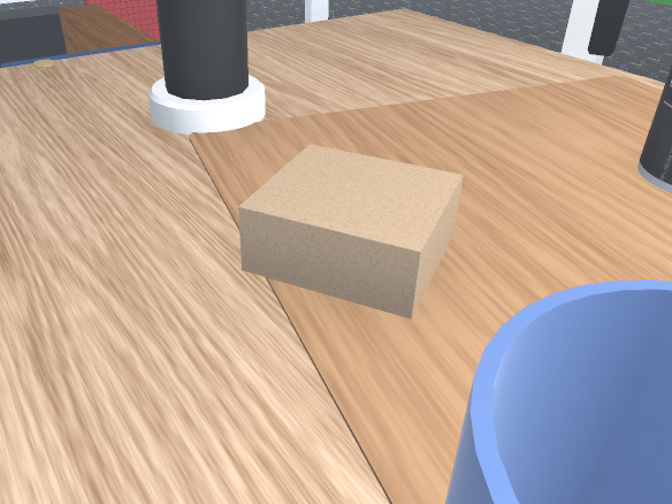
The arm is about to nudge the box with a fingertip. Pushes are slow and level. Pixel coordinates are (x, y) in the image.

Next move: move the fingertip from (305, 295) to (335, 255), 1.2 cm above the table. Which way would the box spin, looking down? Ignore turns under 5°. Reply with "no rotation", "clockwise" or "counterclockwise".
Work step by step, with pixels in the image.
In the image, it goes mostly up.
The center of mass is at (354, 221). Projected to the push's height, it's at (353, 232).
The push's line passes through the center of mass.
Pushing up, through the center of mass, slides it with almost no turn.
Answer: no rotation
